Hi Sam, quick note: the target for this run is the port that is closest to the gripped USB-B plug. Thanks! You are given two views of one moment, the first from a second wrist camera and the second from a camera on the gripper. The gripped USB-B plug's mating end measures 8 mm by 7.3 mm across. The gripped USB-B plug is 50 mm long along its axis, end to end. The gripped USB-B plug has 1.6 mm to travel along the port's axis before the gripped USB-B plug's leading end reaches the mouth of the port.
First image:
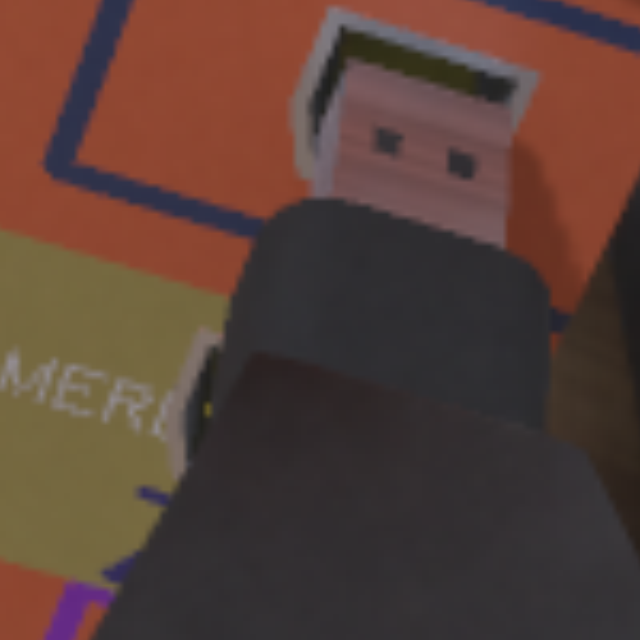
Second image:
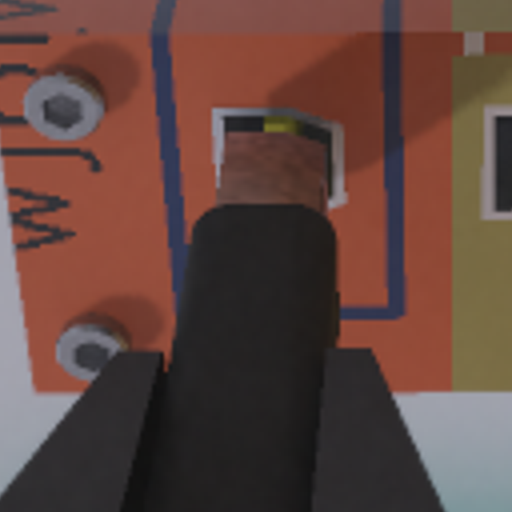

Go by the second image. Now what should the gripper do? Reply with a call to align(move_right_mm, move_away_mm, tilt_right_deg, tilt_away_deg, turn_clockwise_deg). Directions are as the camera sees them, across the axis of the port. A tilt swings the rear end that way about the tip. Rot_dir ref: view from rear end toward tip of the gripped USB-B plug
align(0.0, 0.3, 0, 0, 0)
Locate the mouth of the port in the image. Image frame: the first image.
(402, 119)
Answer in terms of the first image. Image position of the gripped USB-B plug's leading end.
(405, 140)
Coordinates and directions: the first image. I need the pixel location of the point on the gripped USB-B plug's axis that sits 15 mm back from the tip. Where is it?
(384, 348)
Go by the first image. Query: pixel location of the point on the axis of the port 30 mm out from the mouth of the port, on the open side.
(354, 569)
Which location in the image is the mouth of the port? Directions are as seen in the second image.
(279, 164)
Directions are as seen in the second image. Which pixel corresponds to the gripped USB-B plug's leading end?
(278, 173)
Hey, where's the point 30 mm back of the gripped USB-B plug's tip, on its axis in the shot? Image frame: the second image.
(246, 461)
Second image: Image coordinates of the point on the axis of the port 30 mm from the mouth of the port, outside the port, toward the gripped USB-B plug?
(247, 447)
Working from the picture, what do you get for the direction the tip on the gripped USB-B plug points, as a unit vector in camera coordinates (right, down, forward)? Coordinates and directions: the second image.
[0.01, -0.49, 0.87]
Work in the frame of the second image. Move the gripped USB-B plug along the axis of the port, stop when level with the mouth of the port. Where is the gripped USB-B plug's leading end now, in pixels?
(279, 161)
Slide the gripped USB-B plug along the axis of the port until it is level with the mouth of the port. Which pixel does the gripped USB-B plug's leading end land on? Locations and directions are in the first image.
(407, 121)
